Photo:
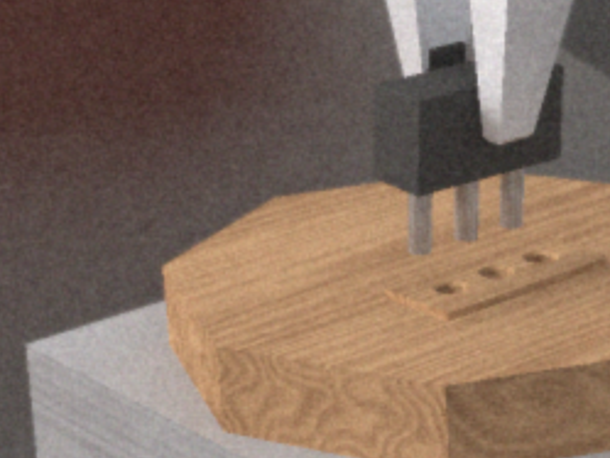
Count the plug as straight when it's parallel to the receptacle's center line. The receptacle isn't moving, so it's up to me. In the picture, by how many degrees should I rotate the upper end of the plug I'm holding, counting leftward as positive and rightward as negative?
4°
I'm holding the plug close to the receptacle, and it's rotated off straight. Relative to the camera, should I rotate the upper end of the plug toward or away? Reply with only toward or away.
away
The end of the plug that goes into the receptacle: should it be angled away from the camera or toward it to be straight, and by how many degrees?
Toward the camera, 2°
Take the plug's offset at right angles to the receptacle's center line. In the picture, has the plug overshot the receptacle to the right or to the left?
It has overshot to the left.
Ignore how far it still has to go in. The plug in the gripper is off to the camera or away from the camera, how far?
To the camera, 5.4 mm.
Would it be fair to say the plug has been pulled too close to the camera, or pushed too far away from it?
pulled
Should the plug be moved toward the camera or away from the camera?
away from the camera
